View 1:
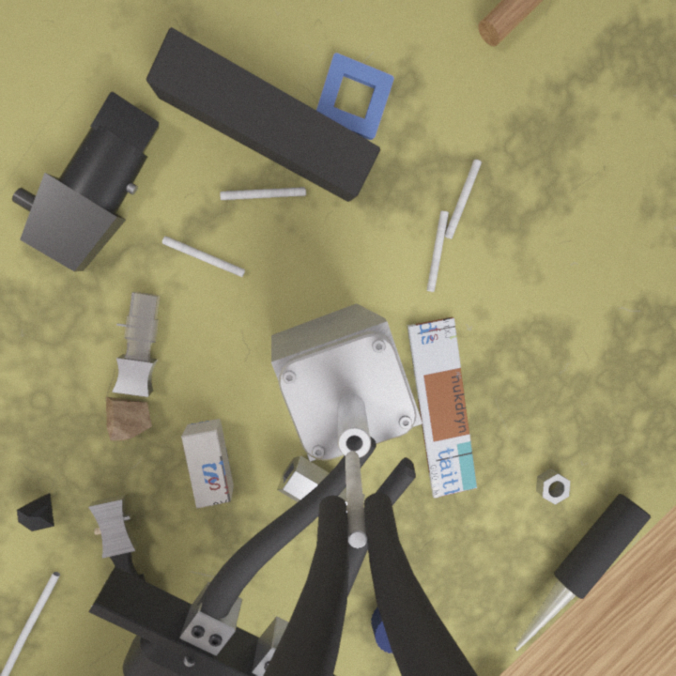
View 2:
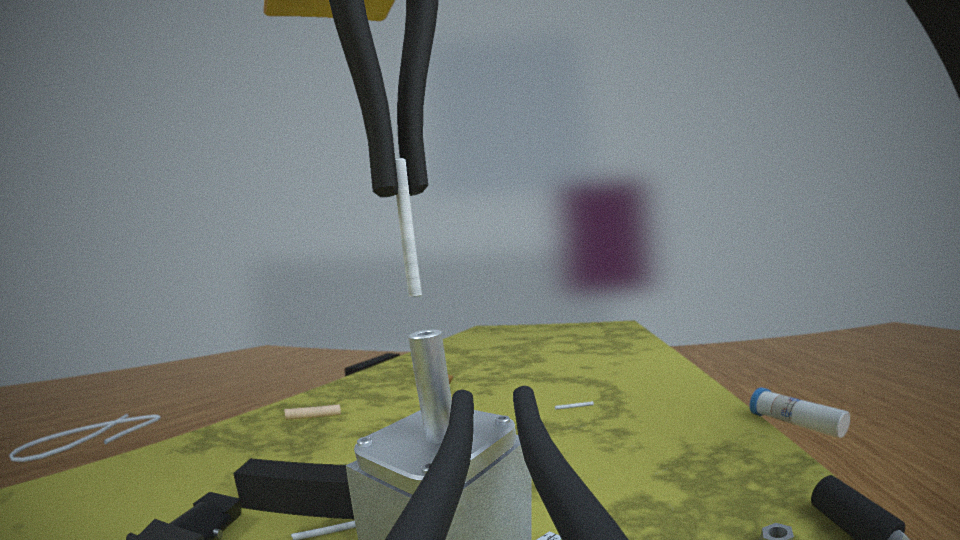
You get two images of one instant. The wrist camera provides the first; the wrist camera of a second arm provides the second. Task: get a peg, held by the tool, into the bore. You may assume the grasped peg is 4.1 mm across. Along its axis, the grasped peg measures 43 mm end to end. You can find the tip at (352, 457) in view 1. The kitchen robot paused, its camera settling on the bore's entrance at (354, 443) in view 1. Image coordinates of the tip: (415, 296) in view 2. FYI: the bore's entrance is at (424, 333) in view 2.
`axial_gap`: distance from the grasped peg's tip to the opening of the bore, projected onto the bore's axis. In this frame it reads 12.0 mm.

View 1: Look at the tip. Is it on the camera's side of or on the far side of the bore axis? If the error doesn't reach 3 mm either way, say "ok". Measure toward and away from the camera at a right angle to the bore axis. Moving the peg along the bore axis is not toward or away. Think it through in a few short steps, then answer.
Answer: View 1: tip at (352, 457), bore at (354, 443)
View 2: tip at (415, 296), bore at (424, 333)
Let g be the gap along the axis, d the offset away from view 1's camera, and s the offset to the right in view 1
s ≈ -1.0 mm
In view 1 it looks 3.9 mm out along the axis: 0.38 g + 0.92 d + 0.01 s = 3.9
In view 2 it looks 11.8 mm out along the axis: 0.98 g - 0.18 d + 0.09 s = 11.8
Solving: g = 12.0 mm, d = -0.7 mm
Answer: ok
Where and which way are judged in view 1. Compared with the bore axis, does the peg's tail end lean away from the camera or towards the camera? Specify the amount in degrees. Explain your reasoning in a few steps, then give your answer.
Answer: Tip at (352, 457)
30 mm back along its center line: (355, 509)
If it were straight, that would be at (355, 509)
The difference has a component of 0.2 px away from the camera
At about 3.84 px/mm, that's 0.2 / 3.84 = 0.1 mm
Its tail end leans asin(0.1 / 30) = 0° that way
Answer: 0°
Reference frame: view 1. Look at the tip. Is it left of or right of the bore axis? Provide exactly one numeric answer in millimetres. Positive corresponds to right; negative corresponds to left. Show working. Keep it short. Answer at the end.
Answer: Tip at (352, 457), bore at (354, 443)
Gap along the axis ≈ 12.0 mm
Pushed straight in, it lands at (351, 441)
Its miss has a component of 3.1 px left
Scale that way ≈ 3.15 px/mm
Offset = 3.1 / 3.15 = 1.0 mm
Answer: -1.0
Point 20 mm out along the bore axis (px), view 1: (356, 471)
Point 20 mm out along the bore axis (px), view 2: (415, 270)
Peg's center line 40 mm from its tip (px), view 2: (399, 168)
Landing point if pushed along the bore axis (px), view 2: (420, 333)
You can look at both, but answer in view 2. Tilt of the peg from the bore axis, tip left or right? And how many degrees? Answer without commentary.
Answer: 0°
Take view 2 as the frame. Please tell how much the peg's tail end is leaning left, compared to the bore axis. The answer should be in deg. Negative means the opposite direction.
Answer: 0
